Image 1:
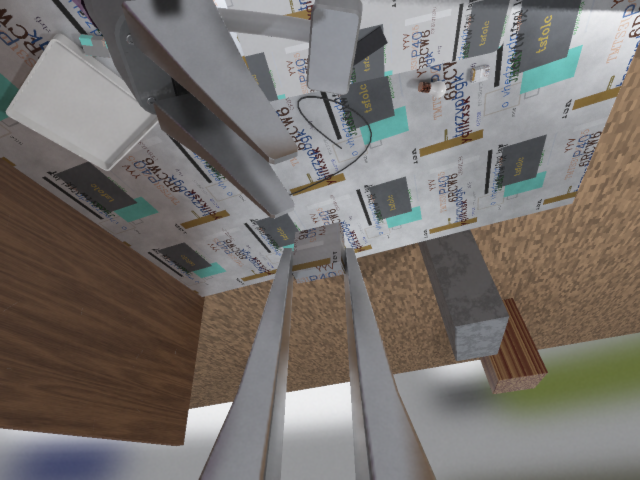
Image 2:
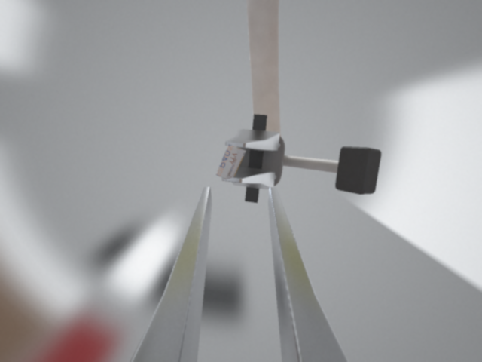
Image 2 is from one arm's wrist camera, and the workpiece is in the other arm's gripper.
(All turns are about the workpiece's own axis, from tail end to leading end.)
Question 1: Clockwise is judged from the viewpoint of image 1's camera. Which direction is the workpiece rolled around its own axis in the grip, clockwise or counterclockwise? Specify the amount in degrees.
counterclockwise, 18°
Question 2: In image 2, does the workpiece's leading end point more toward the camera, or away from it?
toward
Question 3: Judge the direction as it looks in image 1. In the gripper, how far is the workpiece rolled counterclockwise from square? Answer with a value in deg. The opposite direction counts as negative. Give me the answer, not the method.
18
